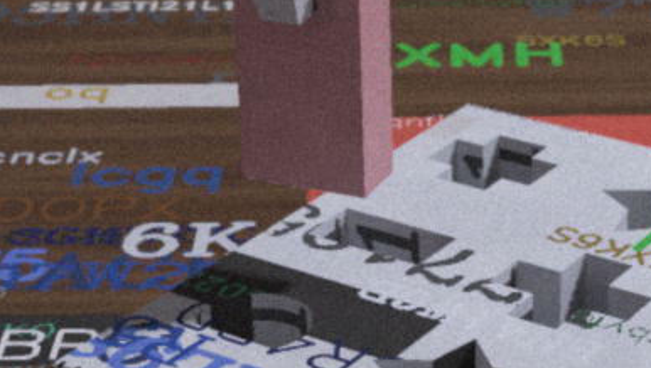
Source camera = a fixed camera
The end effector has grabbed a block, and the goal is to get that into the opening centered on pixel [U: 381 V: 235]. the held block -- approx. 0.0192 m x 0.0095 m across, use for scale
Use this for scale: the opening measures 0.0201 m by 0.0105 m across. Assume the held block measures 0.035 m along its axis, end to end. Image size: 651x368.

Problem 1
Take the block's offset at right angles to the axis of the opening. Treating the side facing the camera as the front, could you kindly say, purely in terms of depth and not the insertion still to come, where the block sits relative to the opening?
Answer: In front of it

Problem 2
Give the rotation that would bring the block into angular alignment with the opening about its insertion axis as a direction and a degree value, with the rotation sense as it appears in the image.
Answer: clockwise 9.9 deg

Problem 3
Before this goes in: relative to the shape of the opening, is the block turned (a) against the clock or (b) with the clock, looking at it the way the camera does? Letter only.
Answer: a

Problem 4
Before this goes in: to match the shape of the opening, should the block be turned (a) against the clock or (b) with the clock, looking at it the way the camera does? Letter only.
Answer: b

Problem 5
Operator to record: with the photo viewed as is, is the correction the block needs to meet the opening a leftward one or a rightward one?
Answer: Rightward

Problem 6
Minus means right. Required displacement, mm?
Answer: -9.0 mm

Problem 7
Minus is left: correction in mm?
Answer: 9.0 mm
